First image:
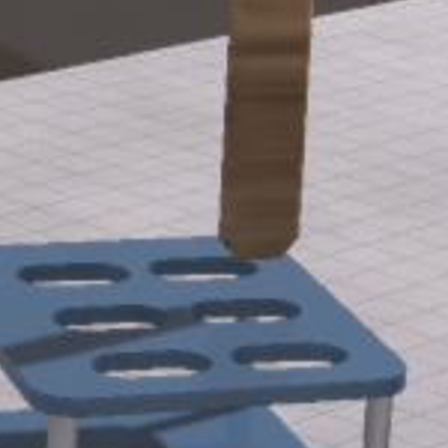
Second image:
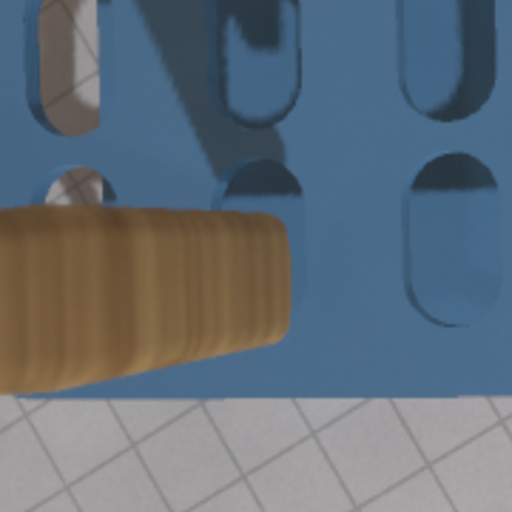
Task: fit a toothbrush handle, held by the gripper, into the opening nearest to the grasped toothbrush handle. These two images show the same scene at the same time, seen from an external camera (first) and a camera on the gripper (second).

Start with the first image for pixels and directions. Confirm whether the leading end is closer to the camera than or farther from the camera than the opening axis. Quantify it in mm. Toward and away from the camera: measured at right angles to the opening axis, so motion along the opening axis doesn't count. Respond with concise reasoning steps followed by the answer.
The first image: leading end at (257, 256), opening at (244, 310)
The second image: leading end at (276, 277), opening at (258, 244)
Let g be the gap along the axis, d the offset away from the first image's camera, and s the offset to the right in the first image
s ≈ 2.0 mm
In the first image it looks 10.4 mm out along the axis: 0.95 g + 0.32 d = 10.4
In the second image it looks -2.0 mm out along the axis: 0.38 g - 0.87 d + 0.32 s = -2.0
Solving: g = 8.7 mm, d = 6.8 mm
Answer: 6.8 mm farther
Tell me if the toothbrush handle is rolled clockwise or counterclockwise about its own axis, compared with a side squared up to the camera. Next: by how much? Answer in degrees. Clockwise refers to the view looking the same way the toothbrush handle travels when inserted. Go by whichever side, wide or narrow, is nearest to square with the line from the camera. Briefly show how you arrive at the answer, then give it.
Across its leading end, its midline runs from (234, 257) to (281, 255)
Square to the camera, that would run from (233, 255) to (282, 257)
So it's rolled about 20° counterclockwise
Answer: 20 degrees counterclockwise
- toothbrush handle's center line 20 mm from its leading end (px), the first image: (263, 155)
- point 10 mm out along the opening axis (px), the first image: (247, 260)
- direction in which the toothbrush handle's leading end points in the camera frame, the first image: [-0.10, 0.94, 0.33]
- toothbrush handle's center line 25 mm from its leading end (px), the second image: (184, 285)
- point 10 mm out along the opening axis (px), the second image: (226, 245)
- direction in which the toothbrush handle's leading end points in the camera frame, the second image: [0.16, -0.01, 0.99]
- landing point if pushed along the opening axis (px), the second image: (301, 274)
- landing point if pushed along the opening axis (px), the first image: (255, 299)
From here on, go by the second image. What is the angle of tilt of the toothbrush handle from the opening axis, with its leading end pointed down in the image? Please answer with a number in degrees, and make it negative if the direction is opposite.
0
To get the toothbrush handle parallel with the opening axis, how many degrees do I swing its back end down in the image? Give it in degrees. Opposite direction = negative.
0
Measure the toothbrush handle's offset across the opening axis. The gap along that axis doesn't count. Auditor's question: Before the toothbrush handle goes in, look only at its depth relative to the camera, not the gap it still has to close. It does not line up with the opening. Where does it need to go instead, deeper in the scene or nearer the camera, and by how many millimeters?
Deeper in the scene, 5.6 mm
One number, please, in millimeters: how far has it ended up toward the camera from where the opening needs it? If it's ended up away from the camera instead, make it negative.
+5.6 mm
